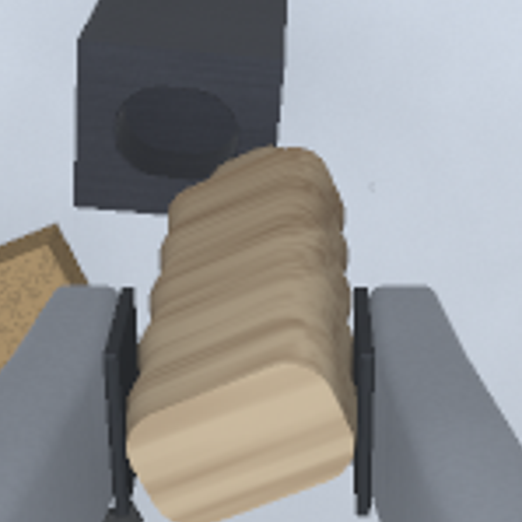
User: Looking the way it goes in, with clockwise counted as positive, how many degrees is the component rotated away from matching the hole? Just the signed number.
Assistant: -29
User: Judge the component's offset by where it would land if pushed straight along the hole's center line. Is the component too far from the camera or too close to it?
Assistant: Too far from the camera, by 6 mm.
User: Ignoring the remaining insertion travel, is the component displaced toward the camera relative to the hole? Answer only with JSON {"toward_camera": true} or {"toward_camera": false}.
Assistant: {"toward_camera": false}
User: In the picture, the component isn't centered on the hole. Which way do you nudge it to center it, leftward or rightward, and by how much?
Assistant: Leftward, 13 mm
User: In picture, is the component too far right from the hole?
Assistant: Yes
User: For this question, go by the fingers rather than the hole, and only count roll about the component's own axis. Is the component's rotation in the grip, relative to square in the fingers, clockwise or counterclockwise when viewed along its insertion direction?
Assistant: Counterclockwise
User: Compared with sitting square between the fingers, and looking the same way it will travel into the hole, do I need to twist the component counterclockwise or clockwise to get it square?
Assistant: clockwise
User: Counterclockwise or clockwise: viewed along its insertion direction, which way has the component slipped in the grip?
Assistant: It has slipped counterclockwise in the grip.
